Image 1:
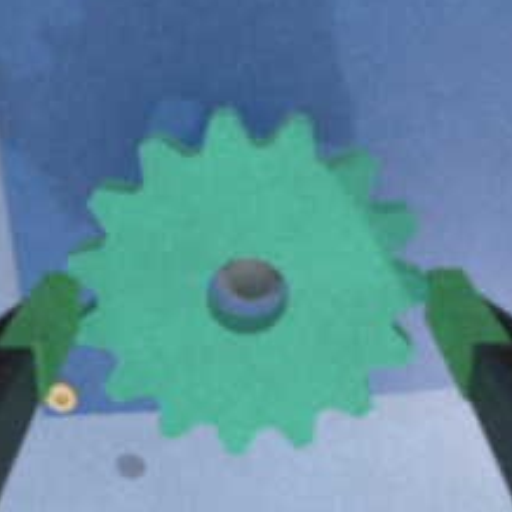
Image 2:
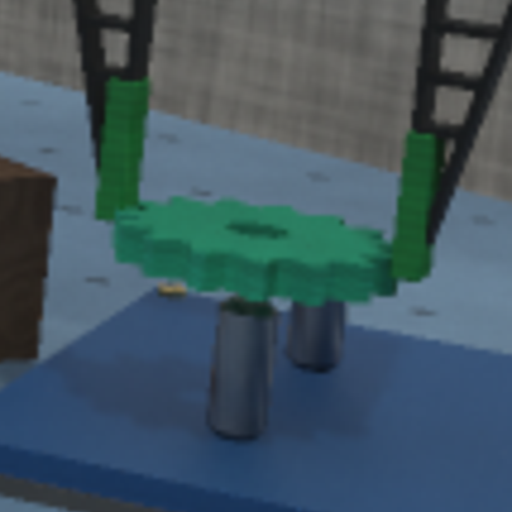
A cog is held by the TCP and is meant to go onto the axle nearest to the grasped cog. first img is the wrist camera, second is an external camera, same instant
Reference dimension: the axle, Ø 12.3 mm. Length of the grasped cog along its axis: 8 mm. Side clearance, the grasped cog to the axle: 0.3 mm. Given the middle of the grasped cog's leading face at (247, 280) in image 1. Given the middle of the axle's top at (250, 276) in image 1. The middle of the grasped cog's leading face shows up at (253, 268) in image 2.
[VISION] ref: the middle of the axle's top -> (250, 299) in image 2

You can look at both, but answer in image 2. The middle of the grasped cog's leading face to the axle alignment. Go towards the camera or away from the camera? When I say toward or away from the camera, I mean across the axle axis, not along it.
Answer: Towards
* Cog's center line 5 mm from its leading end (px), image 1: (247, 290)
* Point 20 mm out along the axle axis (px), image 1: (250, 320)
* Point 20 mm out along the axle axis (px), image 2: (261, 203)
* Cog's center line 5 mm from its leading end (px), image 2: (256, 244)
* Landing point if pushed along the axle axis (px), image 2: (250, 297)
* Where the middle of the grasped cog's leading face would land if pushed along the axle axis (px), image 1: (247, 268)

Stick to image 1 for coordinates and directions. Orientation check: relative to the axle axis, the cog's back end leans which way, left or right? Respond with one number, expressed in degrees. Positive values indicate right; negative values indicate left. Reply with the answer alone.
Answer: 0.0

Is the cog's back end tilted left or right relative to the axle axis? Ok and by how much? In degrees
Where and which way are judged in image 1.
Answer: 0.0°
